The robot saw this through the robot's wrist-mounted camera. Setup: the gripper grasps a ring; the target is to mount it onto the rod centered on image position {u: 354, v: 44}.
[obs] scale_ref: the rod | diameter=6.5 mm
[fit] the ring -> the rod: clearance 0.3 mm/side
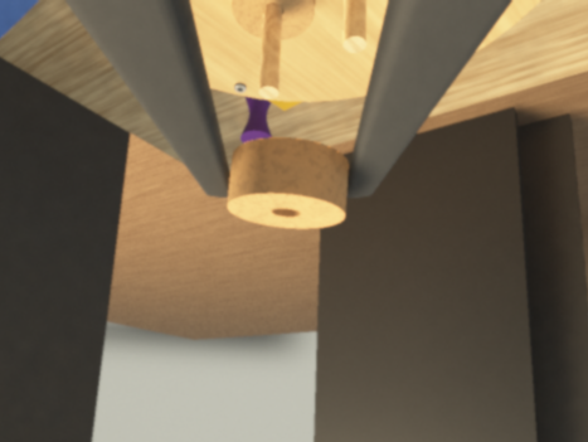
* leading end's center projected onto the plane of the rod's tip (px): (297, 14)
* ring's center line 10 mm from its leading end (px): (287, 202)
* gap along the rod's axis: 41.9 mm
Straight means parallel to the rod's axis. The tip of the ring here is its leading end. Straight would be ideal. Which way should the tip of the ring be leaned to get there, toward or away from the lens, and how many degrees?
Away from the lens, 6°
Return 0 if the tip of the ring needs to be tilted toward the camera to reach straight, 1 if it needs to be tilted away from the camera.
1
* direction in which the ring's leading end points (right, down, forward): [0.08, -0.99, 0.12]
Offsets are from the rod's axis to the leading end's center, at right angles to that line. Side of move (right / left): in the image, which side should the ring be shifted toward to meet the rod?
Right
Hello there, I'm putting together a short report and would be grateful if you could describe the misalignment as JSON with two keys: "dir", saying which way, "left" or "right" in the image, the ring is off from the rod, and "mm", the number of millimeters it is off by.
{"dir": "left", "mm": 15.7}
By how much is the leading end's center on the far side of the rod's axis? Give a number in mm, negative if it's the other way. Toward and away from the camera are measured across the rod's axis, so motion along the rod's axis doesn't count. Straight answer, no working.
-11.2
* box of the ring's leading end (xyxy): [232, 136, 348, 181]
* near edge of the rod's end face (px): (355, 36)
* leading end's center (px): (290, 161)
